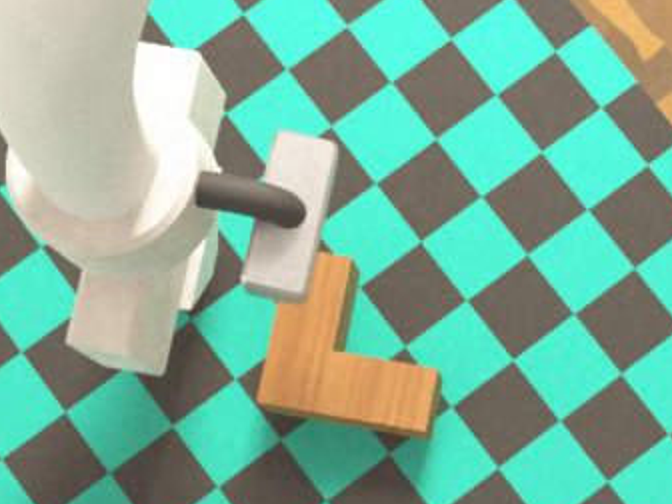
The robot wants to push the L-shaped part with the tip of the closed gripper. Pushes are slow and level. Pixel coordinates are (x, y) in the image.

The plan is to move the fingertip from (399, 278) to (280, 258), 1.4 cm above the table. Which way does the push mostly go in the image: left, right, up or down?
left

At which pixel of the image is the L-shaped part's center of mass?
(338, 359)

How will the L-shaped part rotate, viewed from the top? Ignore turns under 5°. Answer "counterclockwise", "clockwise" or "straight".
counterclockwise
